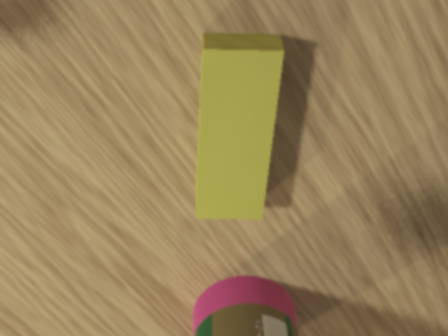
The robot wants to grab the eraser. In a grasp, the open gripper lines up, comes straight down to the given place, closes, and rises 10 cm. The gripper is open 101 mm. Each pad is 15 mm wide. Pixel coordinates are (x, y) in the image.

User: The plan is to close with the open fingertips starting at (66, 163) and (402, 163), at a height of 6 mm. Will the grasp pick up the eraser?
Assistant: Yes.
